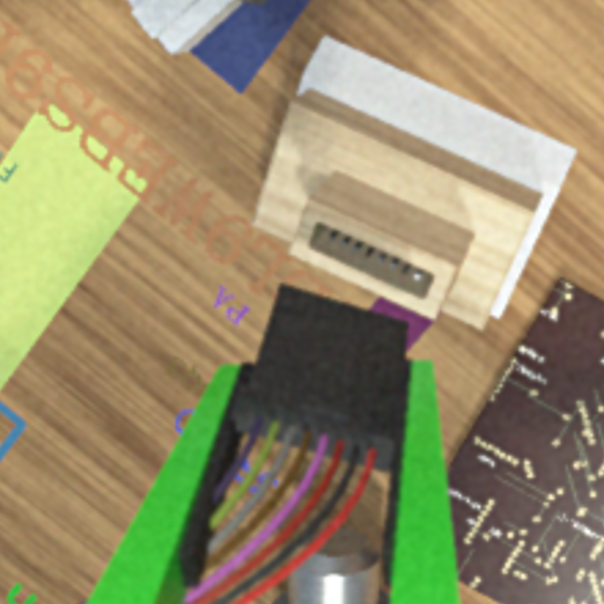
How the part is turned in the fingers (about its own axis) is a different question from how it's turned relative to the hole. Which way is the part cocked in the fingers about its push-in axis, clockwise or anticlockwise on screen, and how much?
clockwise, 21.1°

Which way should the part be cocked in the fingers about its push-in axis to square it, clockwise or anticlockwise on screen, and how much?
anticlockwise, 21.1°

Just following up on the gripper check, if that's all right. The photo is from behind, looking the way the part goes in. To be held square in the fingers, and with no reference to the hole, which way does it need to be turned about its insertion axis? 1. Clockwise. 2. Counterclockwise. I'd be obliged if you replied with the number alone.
2

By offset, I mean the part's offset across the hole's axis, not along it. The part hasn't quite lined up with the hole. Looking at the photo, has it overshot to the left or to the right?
It has overshot to the left.

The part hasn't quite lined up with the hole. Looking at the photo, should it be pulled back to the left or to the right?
It should be pulled back to the right.

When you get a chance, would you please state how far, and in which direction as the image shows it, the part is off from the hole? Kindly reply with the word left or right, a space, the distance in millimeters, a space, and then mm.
left 1.7 mm

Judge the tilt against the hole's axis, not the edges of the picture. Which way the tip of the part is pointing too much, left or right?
It points too much to the left.

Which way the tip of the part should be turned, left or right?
It should be turned to the right.

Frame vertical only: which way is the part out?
Toward the bottom

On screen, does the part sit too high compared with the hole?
No

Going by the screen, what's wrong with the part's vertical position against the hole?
It's low

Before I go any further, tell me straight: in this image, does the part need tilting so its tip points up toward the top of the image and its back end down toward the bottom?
No

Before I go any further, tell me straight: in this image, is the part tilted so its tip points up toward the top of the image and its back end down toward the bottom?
Yes

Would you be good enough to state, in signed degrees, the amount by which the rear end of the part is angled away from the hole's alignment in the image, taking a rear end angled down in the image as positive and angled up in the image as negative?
+4.6°
